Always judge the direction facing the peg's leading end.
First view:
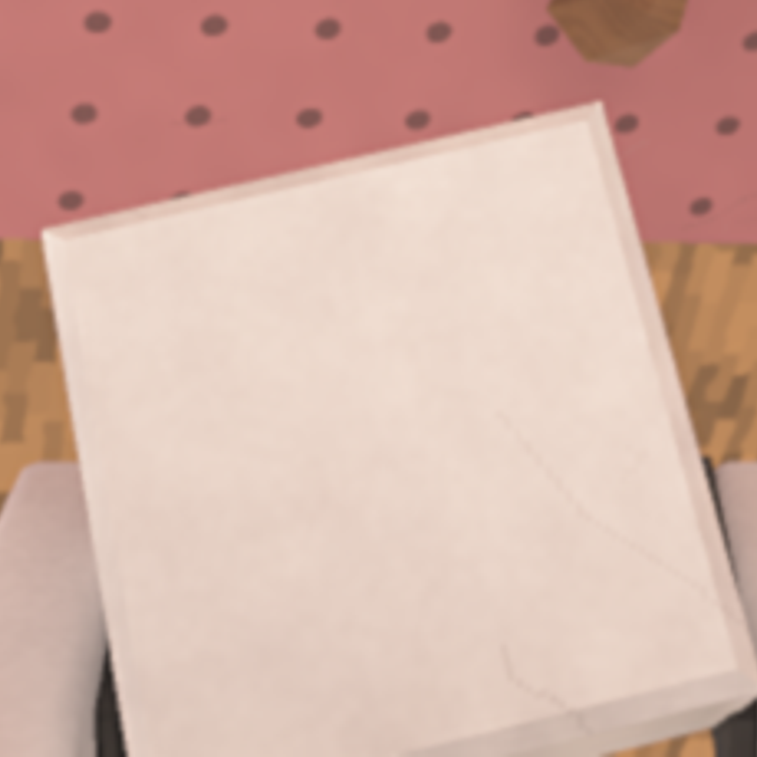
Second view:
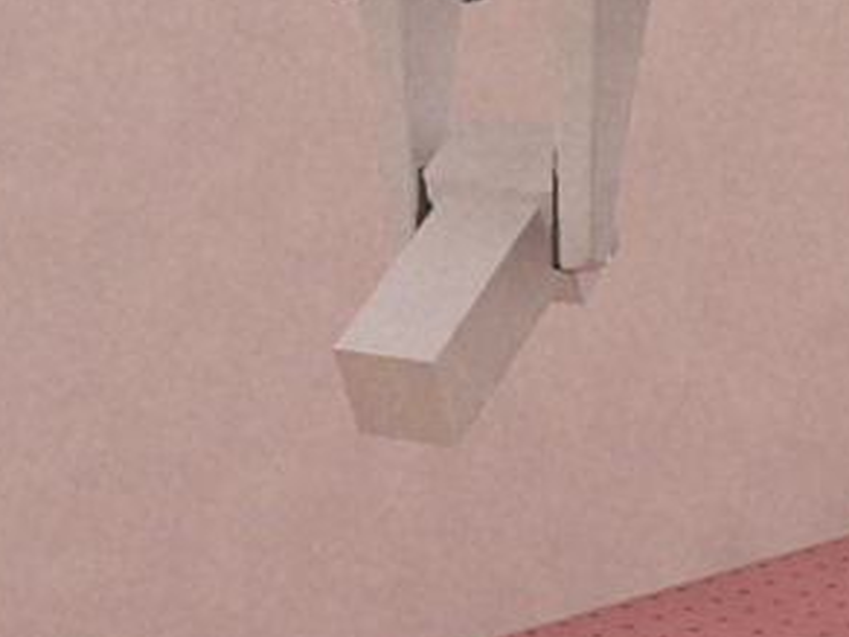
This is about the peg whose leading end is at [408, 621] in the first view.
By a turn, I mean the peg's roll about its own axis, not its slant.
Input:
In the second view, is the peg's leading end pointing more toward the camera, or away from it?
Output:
Toward
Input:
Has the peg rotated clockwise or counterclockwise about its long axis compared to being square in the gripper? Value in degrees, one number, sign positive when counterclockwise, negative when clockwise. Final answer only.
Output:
-13
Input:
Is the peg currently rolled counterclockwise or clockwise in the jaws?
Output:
Clockwise
